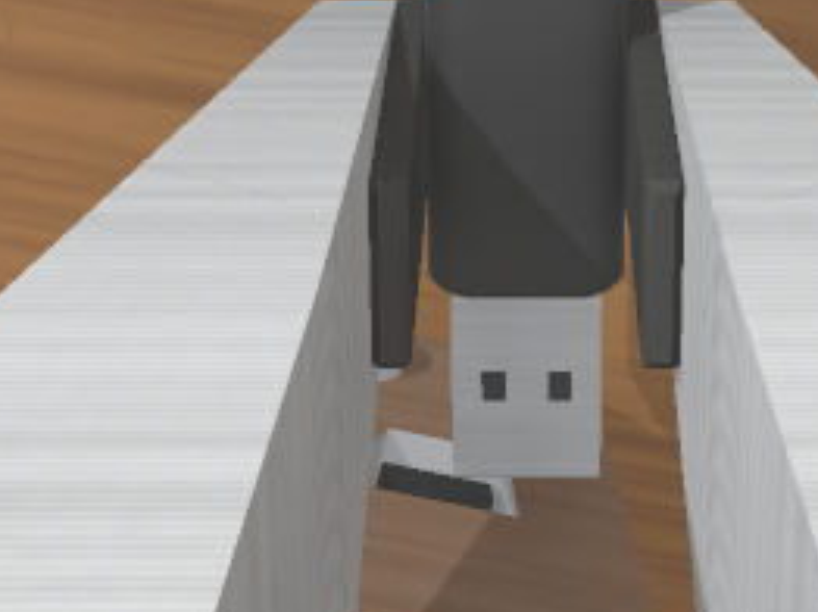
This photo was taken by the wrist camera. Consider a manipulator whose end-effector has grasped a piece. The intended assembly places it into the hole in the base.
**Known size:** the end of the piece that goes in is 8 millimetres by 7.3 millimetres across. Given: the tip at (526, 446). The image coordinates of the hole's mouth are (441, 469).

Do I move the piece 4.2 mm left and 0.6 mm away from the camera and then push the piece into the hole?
No. Tilt the piece's tail end 15° right and 5° away from the camera, pivoting on its tip. Twist it 5° counterclockwise, as seen from its tail end. Then make that move, and slide it straight in.
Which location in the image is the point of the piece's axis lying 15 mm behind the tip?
(526, 199)
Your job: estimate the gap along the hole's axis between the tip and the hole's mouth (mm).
3.1 mm
